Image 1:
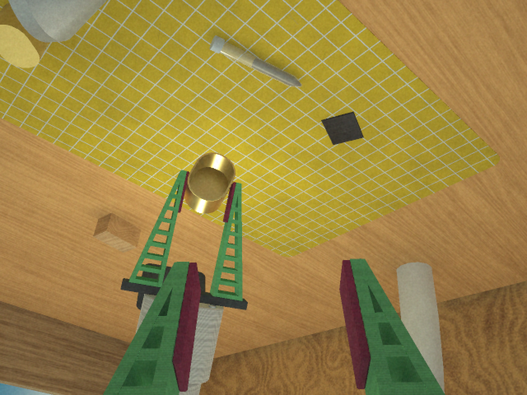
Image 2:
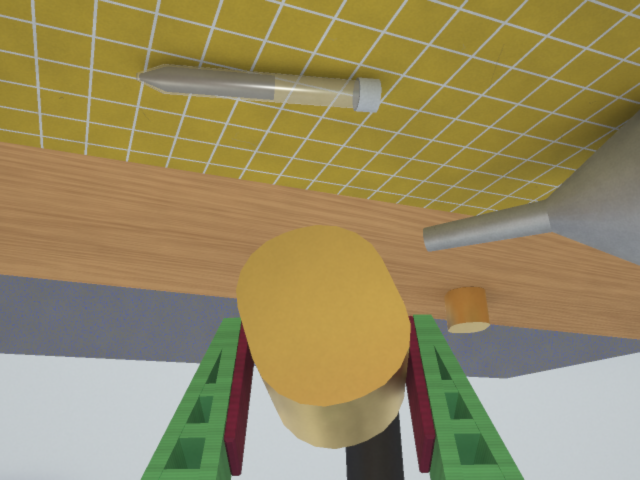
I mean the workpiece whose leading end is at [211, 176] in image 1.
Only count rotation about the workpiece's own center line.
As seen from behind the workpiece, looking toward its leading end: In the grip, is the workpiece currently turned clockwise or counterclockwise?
counterclockwise

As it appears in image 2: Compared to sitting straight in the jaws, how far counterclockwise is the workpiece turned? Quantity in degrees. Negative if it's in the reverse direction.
+18

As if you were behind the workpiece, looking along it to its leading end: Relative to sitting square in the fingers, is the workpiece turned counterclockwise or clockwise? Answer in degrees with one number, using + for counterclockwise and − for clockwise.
+18
